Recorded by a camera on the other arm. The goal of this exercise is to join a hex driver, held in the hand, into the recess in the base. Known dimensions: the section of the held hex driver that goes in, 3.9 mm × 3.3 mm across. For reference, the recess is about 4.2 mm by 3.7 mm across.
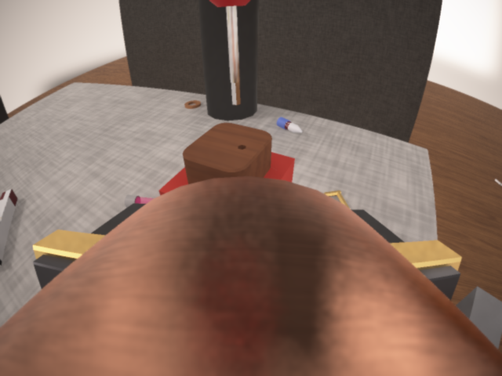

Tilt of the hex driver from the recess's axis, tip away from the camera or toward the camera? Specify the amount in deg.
Toward, 1 deg
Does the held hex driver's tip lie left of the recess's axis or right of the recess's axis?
Left
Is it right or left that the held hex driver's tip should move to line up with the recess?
Right
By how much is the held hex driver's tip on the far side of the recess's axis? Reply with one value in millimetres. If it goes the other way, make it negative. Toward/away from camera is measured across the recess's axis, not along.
2.7
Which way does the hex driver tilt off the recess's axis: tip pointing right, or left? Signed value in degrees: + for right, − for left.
1
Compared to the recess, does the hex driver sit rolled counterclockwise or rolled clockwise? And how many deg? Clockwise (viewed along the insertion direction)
Unclear from this view: somewhere between 17 deg clockwise and 34 deg counterclockwise. I'd look again from closer, or from another side.
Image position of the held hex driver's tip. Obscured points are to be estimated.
(236, 103)
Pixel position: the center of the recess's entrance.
(241, 147)
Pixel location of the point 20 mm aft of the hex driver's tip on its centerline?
(233, 58)
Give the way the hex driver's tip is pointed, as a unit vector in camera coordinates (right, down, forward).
[0.03, 0.77, 0.64]
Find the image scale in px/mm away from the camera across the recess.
1.2
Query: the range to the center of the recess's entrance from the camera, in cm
12.1 cm
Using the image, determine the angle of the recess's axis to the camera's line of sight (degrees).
58 deg
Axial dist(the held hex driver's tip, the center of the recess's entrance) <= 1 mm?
No
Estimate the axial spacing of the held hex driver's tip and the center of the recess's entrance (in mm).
20.4 mm
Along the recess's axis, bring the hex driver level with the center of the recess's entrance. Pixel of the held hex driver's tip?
(237, 144)
